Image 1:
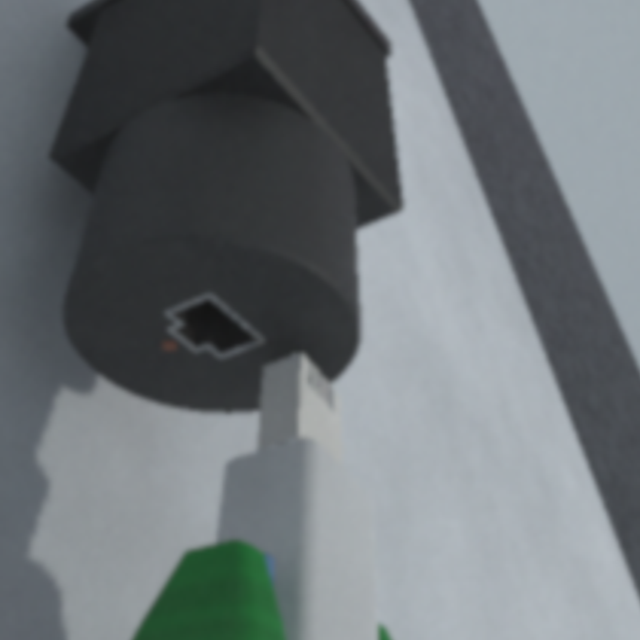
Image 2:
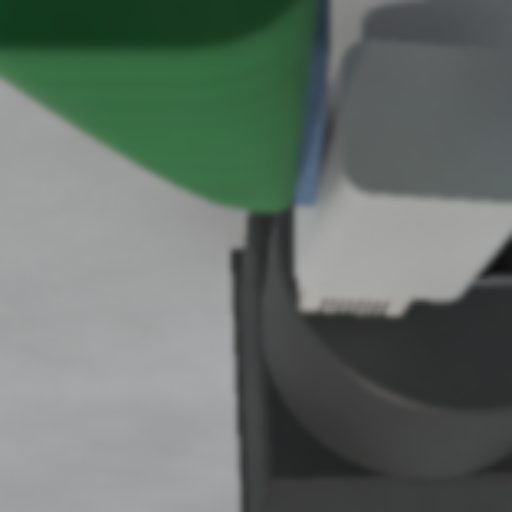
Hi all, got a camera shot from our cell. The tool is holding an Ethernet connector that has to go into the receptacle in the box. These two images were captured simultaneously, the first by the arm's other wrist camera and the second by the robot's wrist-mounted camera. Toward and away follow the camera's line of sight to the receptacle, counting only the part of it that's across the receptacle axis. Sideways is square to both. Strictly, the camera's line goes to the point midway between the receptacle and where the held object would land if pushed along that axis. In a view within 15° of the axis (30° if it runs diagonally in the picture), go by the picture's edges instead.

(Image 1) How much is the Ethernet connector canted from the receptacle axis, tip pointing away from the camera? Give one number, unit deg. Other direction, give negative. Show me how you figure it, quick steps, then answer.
If it were straight, the Ethernet connector would be seen about 60° from end-on
It's seen about 55° from end-on
Its rear end leans 60 - 55 = 5° nearer to the camera, so its tip points further from the camera
Answer: 5
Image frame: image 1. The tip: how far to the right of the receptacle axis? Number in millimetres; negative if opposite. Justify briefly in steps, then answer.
Tip at x=303, y=380, receptacle at x=215, y=326
Gap along the axis ≈ 2.0 mm
Pushed straight in, it lands at x=303, y=368
Its miss has a component of 90.0 px to the right
Scale that way ≈ 6.7 px/mm
Offset = 90.0 / 6.7 = 13.4 mm
Answer: 13.4
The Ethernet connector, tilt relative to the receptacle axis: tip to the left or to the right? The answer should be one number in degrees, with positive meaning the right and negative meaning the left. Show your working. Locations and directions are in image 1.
Tip at x=303, y=380
30 mm back along its center line: x=294, y=607
If it were straight, that would be at x=300, y=618
The difference has a component of 7.0 px to the left
At about 8.39 px/mm, that's 7.0 / 8.39 = 0.8 mm
Its rear end leans asin(0.8 / 30) = 2° that way, so its tip points to the right
Answer: 2
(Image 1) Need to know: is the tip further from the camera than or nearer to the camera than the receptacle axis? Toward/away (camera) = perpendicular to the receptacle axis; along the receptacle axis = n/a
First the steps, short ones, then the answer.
Image 1: tip at x=303, y=380, receptacle at x=215, y=326
Image 2: tip at x=349, y=285, receptacle at x=476, y=249
Let g be the gap along the axis, d the offset away from image 1's camera, and s the offset to the right in image 1
s ≈ 13.4 mm
In image 1 it looks 6.3 mm out along the axis: 0.84 g + 0.55 d - 0.03 s = 6.3
In image 2 it looks -11.0 mm across the axis (right is positive): -0.99 d - 0.14 s = -11.0
Solving: g = 1.9 mm, d = 9.2 mm
Answer: Further
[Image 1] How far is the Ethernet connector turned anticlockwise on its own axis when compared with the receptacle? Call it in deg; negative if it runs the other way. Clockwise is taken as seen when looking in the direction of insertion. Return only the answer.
-2
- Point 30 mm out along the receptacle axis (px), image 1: x=189, y=559
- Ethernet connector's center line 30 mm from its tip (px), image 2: x=418, y=164
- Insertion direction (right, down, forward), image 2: [-0.05, 0.21, 0.98]
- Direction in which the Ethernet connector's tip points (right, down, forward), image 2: [-0.14, 0.18, 0.97]
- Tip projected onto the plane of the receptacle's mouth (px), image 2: x=347, y=292
